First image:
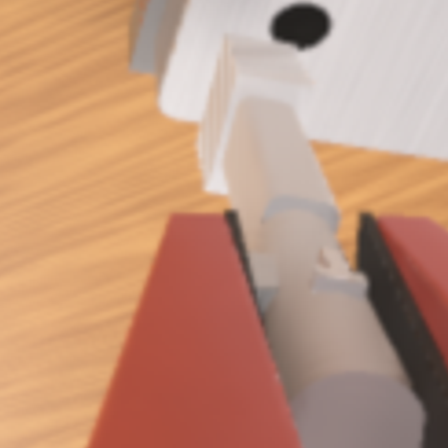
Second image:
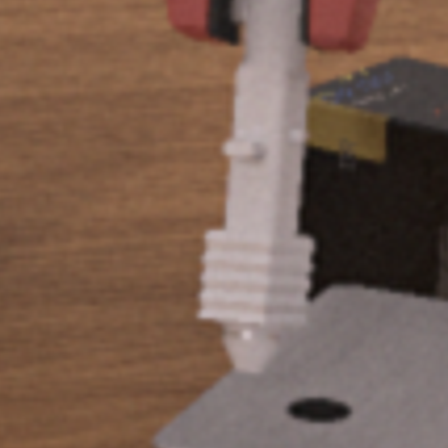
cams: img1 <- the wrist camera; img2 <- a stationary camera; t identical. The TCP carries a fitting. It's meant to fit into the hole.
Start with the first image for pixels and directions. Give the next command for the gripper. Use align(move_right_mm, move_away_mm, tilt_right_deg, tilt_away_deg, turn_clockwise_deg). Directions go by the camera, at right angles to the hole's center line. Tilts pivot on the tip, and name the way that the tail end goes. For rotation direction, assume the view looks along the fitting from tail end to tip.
align(8.2, -1.2, -4, 18, 0)
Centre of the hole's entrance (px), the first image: [300, 27]
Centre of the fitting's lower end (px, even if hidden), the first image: [239, 77]
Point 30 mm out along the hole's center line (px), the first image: [356, 237]
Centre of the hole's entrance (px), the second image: [318, 410]
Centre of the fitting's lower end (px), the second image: [249, 371]
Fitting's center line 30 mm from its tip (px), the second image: [271, 103]
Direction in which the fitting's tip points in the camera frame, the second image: [-0.08, 0.99, 0.06]
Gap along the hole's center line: 5.2 mm
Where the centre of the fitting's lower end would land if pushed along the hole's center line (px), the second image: [247, 414]
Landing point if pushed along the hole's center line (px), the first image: [234, 47]
